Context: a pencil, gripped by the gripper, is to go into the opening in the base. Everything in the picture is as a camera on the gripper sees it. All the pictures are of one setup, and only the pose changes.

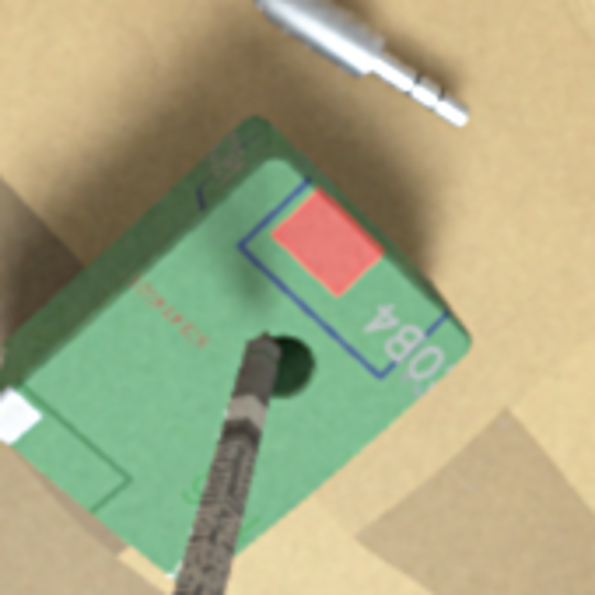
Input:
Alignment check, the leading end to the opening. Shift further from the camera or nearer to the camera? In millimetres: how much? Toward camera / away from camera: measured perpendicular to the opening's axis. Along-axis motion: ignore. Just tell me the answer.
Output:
Further, 10.7 mm
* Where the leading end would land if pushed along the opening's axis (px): [264, 328]

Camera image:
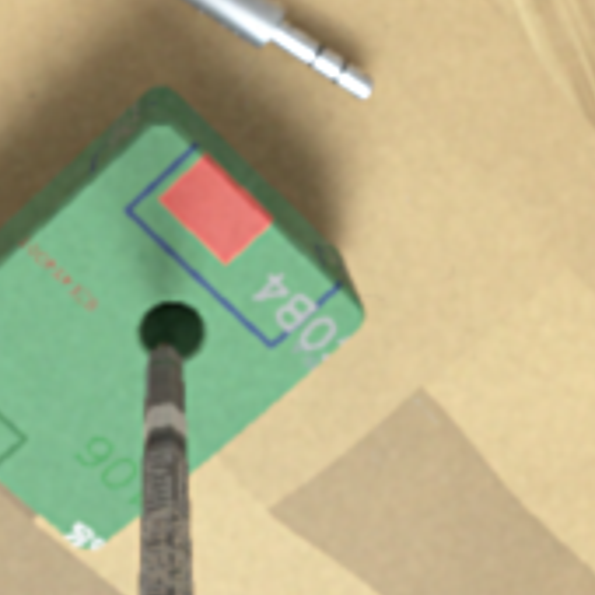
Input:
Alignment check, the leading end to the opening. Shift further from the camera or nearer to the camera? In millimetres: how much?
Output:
Nearer, 0.1 mm
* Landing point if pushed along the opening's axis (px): [164, 332]

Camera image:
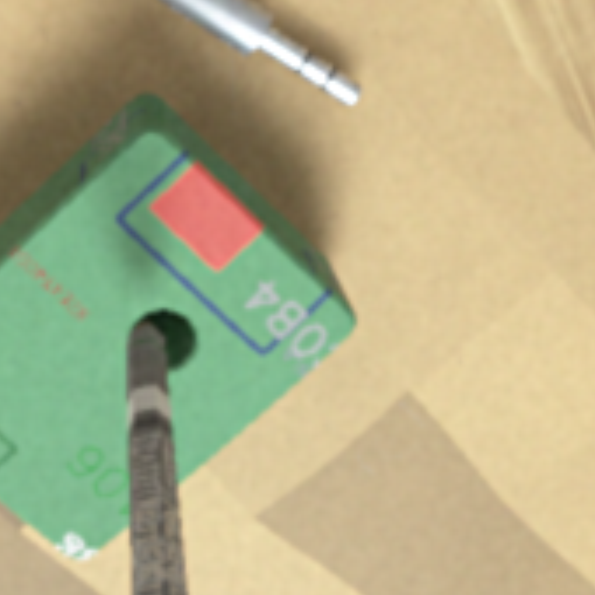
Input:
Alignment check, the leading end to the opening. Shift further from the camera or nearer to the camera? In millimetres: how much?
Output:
Further, 7.4 mm
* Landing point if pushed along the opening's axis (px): [143, 312]

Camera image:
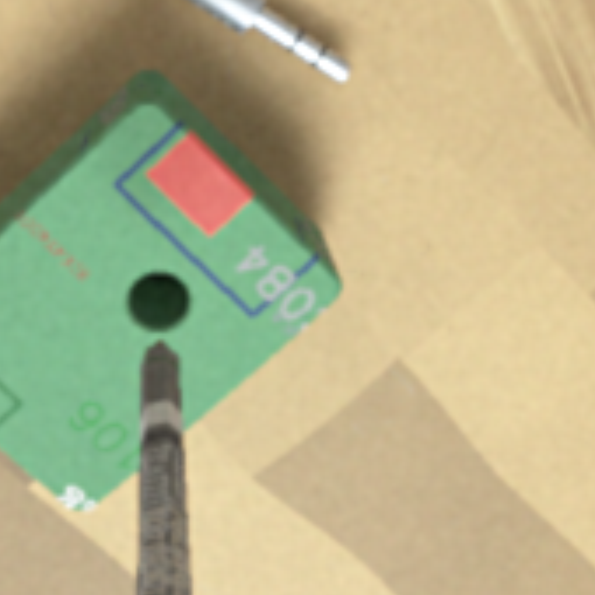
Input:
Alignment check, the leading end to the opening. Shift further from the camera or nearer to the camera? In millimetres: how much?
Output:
0.0 mm
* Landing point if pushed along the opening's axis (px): [159, 300]

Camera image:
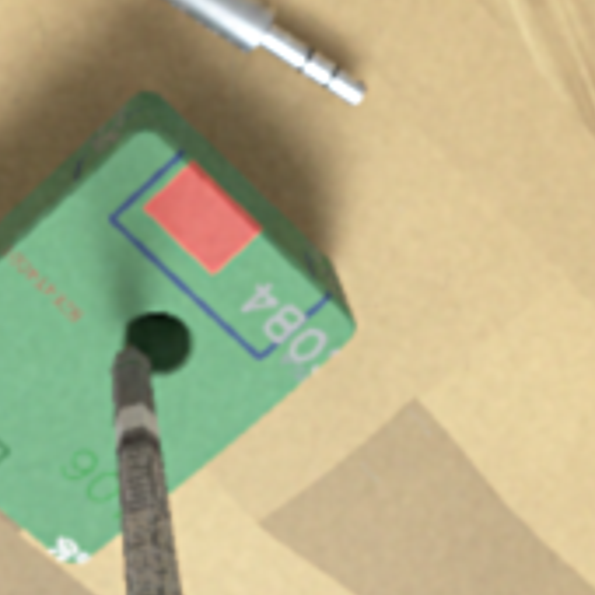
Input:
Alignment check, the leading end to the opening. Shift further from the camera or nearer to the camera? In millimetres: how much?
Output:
Nearer, 0.8 mm
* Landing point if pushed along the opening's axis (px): [127, 345]
